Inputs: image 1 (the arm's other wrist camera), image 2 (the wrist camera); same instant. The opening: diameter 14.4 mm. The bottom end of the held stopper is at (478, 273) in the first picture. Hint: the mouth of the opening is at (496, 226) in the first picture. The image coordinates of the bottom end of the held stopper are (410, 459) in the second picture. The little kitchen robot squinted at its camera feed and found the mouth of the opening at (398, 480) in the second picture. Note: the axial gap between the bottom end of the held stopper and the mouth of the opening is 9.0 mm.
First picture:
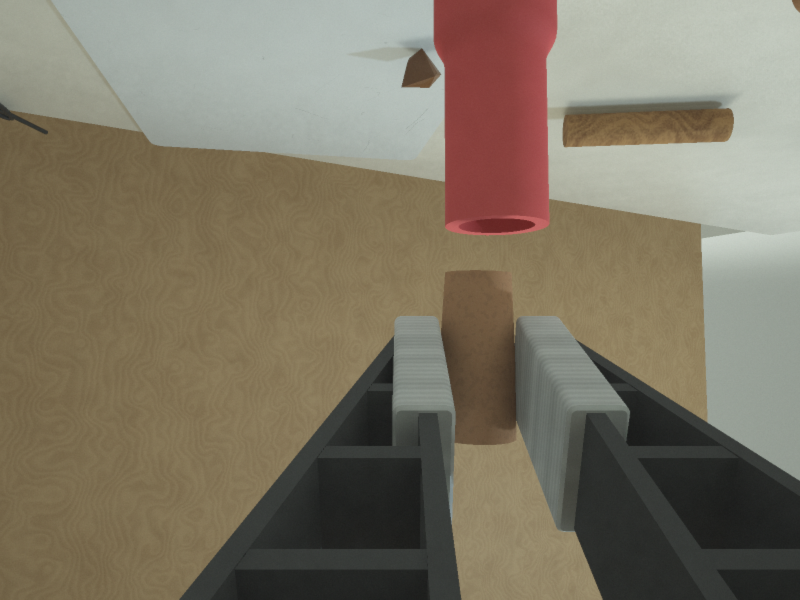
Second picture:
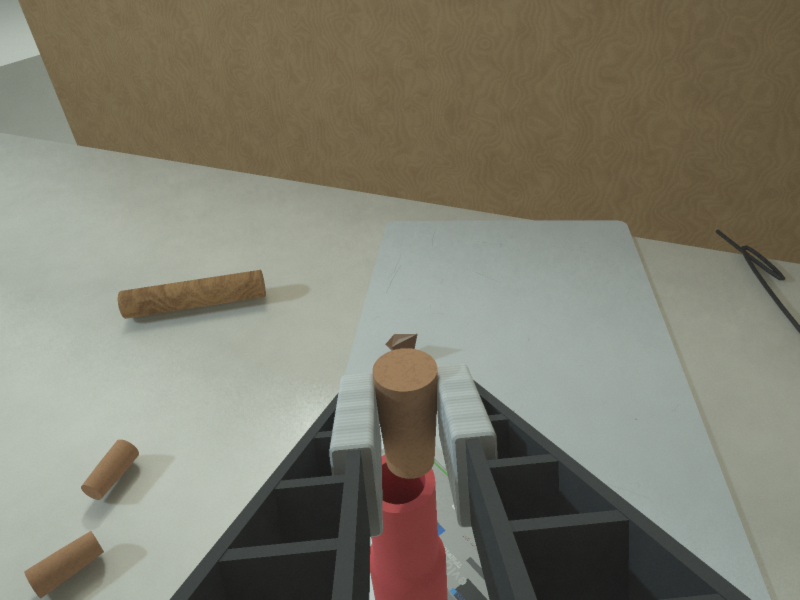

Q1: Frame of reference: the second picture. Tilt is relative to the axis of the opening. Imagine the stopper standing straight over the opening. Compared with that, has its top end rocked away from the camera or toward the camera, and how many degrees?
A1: Away from the camera, 2 degrees.

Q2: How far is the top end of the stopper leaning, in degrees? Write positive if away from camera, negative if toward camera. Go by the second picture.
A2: +2°

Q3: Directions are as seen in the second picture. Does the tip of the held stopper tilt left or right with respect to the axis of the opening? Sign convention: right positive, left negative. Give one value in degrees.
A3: -1

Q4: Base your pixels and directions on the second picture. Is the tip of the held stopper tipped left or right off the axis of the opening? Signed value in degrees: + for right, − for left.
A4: -1
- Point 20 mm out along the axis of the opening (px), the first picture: (497, 331)
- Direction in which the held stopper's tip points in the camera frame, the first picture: [0.02, -1.00, 0.03]
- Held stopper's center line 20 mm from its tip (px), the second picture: (406, 402)
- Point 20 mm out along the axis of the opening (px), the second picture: (393, 430)
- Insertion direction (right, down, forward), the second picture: [0.07, 0.80, 0.59]
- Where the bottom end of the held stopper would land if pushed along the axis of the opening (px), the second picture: (412, 480)
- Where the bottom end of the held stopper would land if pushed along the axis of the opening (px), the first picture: (477, 225)
